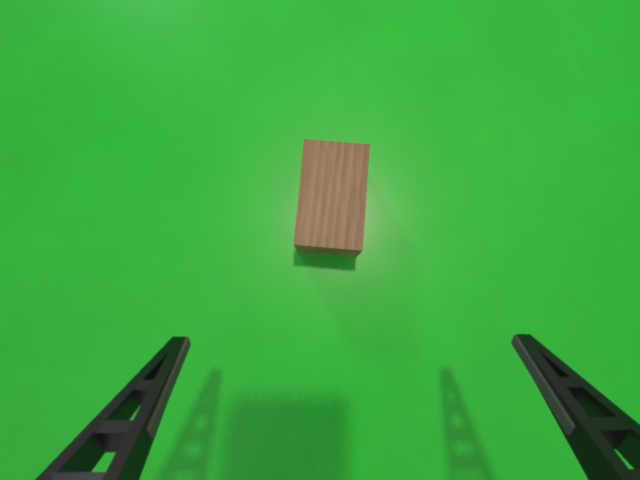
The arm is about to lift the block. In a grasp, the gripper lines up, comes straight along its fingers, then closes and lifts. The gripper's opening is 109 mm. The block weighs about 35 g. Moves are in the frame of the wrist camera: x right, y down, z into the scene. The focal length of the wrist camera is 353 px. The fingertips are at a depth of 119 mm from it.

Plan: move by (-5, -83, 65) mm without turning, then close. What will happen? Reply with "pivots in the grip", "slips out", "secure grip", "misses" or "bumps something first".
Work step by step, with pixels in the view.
Open fingertips: (225, 146) and (434, 145)
Their height above the table: 29 mm
Way in: clear.
The fingers overlap it by 3 mm from their tips.
Width at the pads: 34 mm
Once gripped, the pads press on it head-on.
Weight: about 35 g
Center of mass: (331, 201)
The pads can hold that.
Answer: secure grip

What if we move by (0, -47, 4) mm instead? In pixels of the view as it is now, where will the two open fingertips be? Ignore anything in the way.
(194, 202) and (506, 200)

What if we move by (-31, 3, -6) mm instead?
(88, 353) and (426, 351)
